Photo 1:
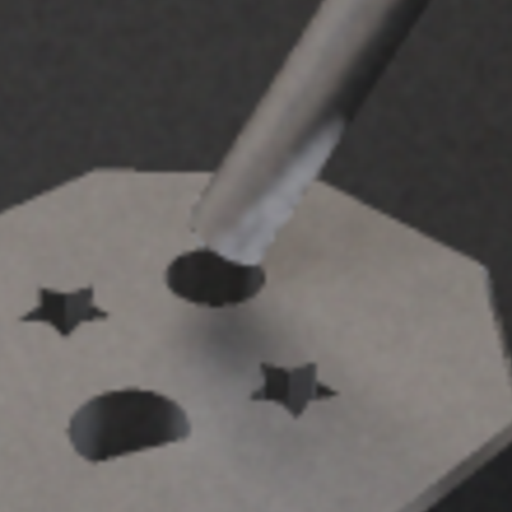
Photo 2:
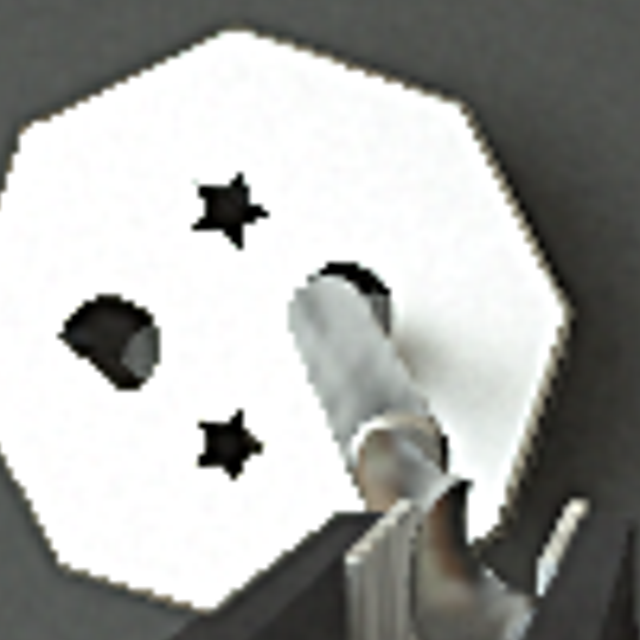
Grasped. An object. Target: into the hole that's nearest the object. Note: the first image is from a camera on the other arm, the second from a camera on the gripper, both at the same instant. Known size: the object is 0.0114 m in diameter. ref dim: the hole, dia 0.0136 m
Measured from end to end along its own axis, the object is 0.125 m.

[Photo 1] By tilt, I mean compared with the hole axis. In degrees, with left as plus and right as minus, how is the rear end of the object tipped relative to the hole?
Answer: -28°
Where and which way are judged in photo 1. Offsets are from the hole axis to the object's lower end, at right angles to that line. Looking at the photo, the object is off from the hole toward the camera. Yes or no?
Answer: Yes
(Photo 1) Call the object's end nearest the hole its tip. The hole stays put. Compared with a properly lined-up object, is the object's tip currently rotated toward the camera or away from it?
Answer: The tip is rotated 5° toward the camera.
